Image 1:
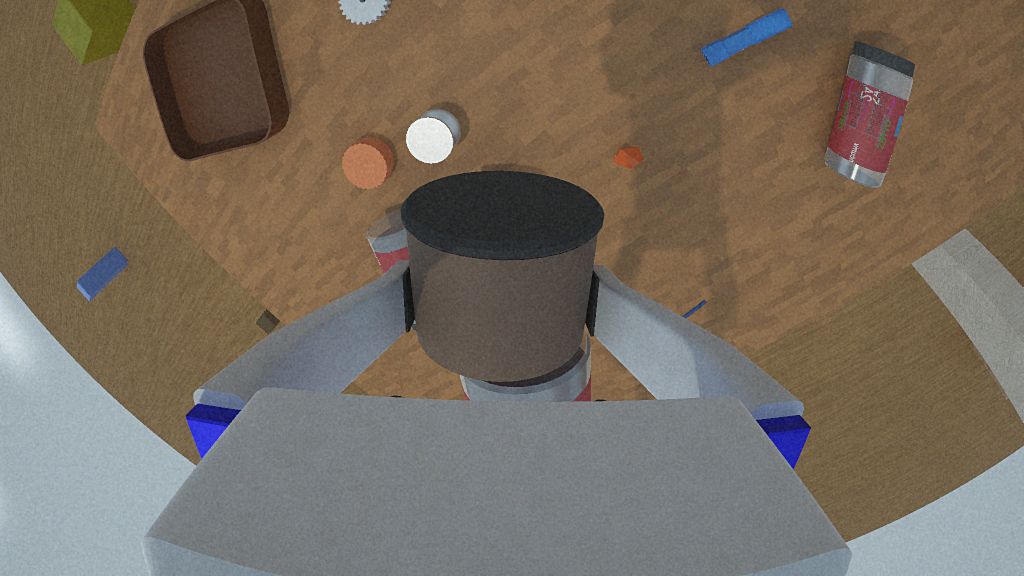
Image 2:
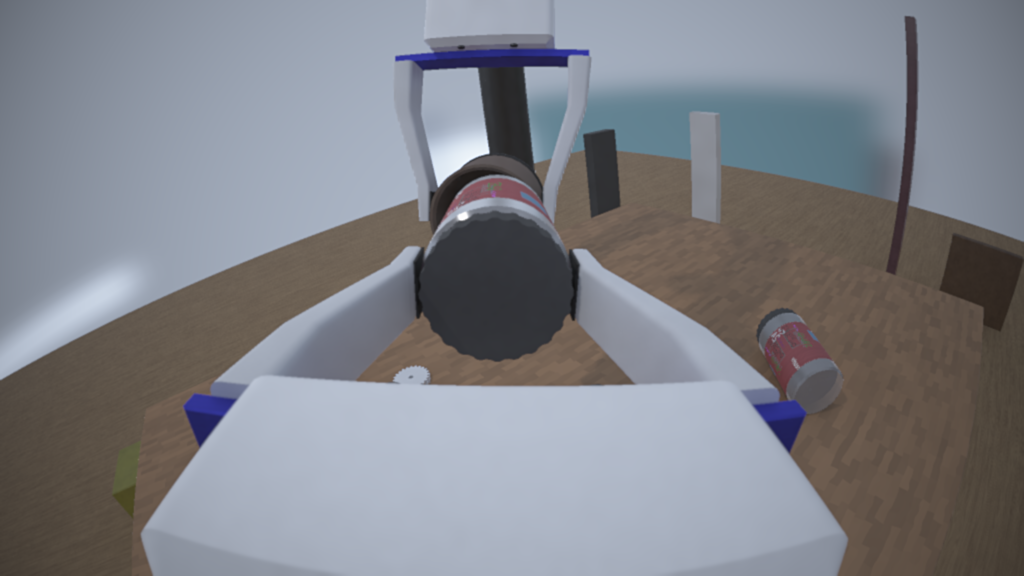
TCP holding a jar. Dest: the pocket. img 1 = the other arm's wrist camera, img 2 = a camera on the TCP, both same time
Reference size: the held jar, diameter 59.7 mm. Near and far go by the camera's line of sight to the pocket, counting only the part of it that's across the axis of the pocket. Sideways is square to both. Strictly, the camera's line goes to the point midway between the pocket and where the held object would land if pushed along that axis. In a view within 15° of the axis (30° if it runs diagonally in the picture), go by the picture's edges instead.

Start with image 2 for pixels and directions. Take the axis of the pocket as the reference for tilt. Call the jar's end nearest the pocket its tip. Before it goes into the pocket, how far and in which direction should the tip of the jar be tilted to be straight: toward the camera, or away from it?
6° toward the camera

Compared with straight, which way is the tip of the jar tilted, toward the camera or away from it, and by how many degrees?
Away from the camera, 6°

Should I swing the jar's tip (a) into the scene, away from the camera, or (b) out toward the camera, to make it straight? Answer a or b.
b

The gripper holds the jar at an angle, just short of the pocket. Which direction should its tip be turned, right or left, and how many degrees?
Right, 6 degrees

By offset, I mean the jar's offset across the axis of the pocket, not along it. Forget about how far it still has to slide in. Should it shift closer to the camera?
No

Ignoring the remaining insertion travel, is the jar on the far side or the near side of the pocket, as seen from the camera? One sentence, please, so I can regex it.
It is on the near side.

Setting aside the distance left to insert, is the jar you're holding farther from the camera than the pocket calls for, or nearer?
Nearer

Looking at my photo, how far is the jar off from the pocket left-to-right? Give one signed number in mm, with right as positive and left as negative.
+8 mm
